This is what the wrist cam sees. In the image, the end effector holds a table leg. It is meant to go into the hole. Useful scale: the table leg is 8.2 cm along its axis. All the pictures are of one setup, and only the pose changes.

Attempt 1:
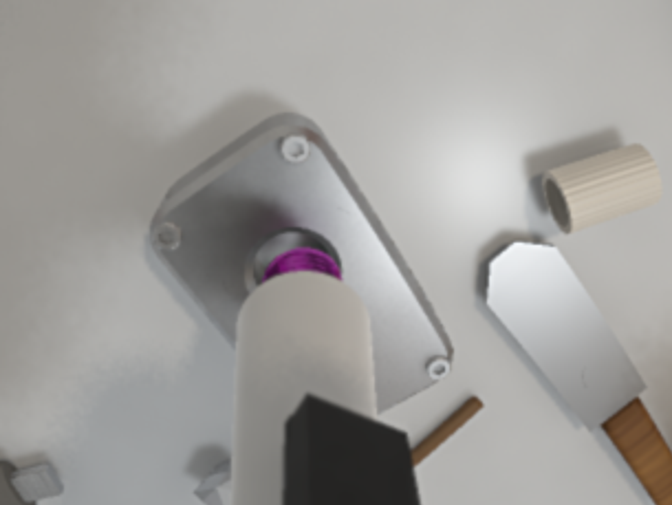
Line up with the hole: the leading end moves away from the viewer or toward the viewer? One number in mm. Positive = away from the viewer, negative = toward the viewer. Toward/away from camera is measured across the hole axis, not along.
0.7

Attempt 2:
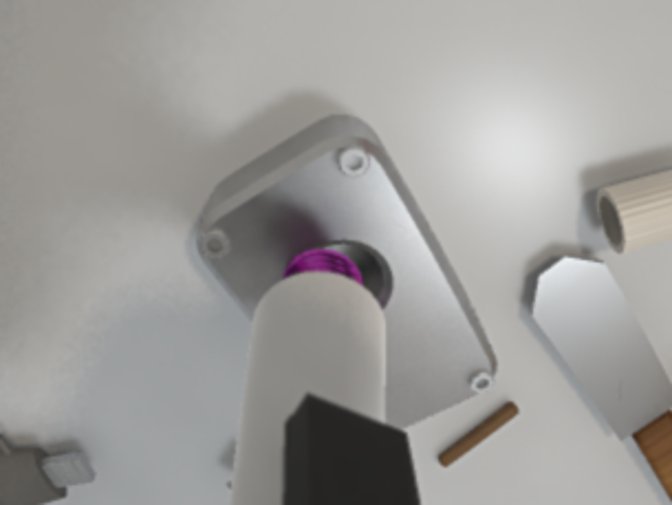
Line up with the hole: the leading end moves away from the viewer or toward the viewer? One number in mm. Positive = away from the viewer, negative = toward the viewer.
2.4

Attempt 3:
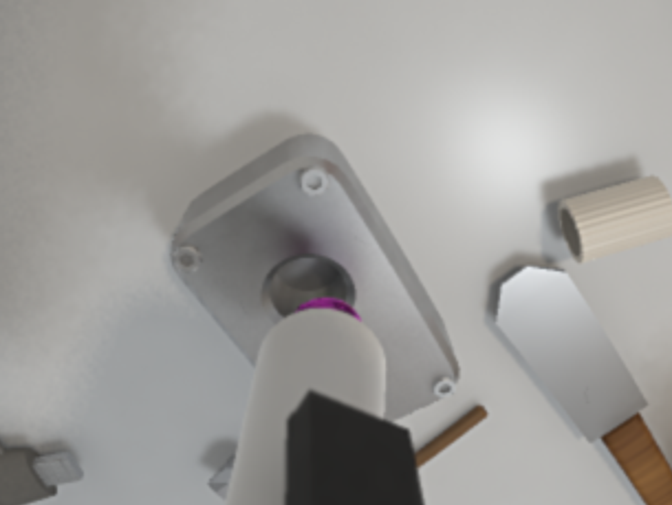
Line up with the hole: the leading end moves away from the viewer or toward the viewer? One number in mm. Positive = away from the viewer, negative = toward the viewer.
-3.2

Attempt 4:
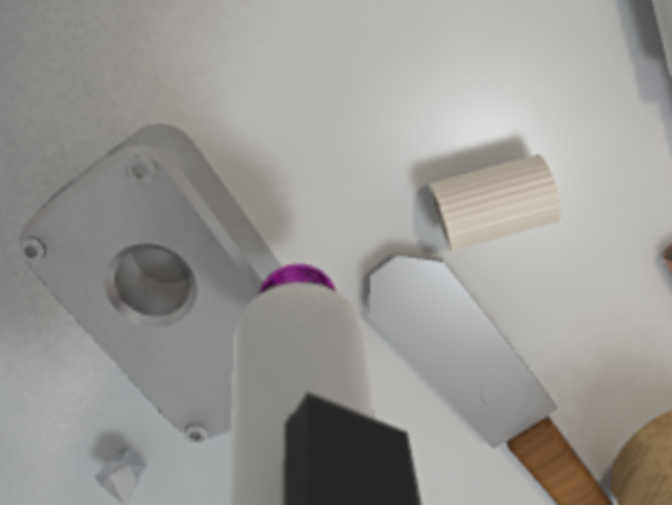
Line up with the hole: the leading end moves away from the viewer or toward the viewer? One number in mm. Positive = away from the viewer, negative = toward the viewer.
9.0

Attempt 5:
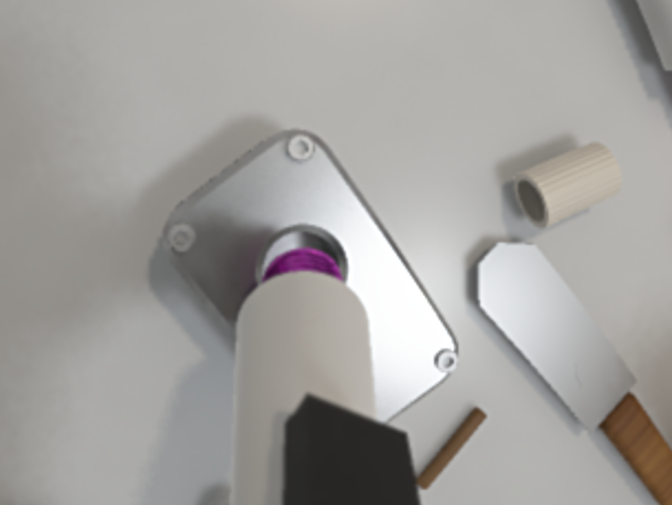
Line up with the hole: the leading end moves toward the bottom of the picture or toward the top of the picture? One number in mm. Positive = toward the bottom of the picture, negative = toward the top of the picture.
-0.3

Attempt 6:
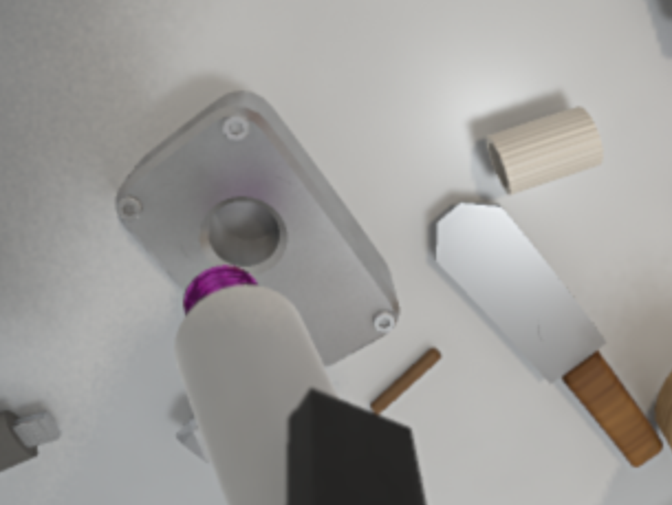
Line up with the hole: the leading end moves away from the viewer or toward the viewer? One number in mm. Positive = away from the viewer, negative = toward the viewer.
-2.8

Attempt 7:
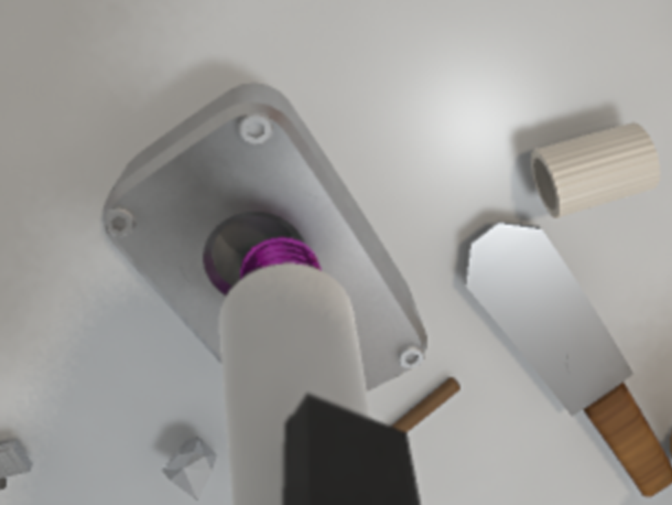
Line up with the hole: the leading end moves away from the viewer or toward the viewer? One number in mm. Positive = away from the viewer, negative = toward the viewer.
-2.3

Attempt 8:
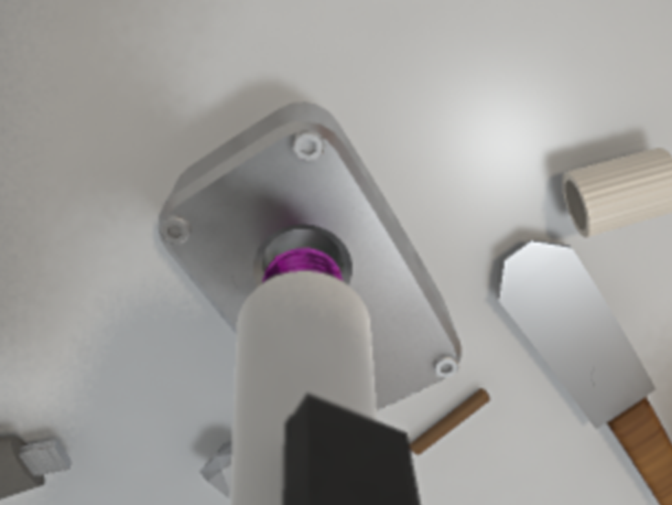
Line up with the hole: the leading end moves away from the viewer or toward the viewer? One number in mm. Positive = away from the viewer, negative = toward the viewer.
0.0
